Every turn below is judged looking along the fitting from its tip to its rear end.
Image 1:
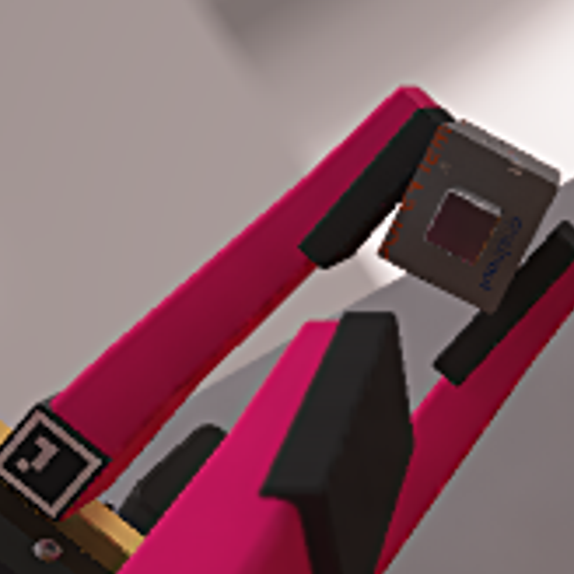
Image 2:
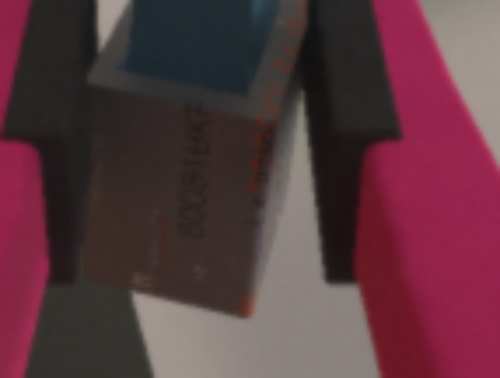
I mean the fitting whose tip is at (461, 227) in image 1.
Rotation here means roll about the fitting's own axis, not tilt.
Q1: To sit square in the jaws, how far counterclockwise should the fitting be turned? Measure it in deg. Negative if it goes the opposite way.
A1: -14
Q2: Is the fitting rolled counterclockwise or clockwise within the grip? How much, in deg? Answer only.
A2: counterclockwise, 14 degrees
